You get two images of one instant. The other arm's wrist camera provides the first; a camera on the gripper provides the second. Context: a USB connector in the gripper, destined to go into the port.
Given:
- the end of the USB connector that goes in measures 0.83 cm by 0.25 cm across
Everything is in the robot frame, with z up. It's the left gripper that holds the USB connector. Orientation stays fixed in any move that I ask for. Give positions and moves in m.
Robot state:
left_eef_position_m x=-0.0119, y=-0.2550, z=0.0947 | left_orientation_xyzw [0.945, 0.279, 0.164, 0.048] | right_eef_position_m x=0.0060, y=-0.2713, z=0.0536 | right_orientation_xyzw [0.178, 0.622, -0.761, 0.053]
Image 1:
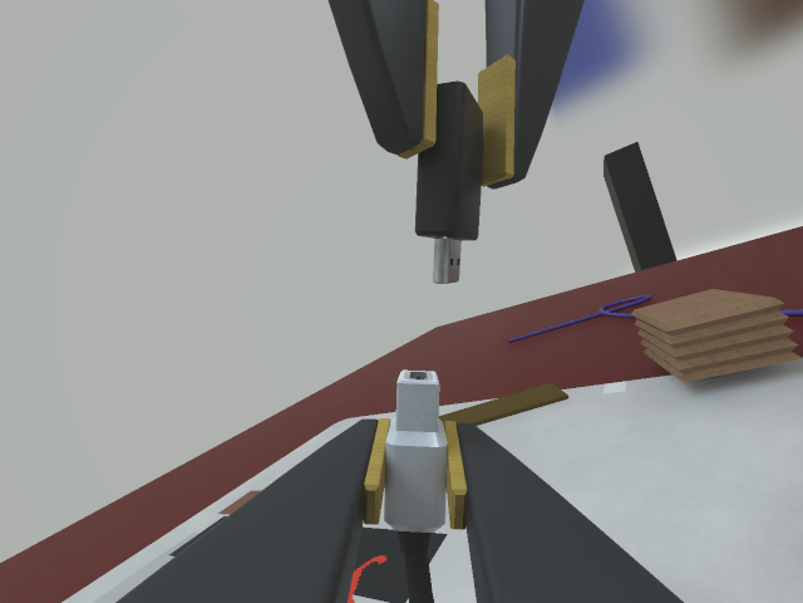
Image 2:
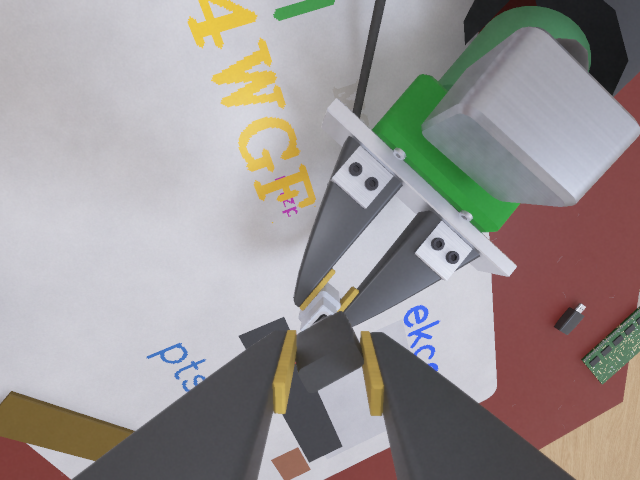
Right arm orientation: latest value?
[0.178, 0.622, -0.761, 0.053]
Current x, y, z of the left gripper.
x=-0.0119, y=-0.2550, z=0.0947
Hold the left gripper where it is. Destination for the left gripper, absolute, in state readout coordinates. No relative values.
x=-0.0119, y=-0.2550, z=0.0947
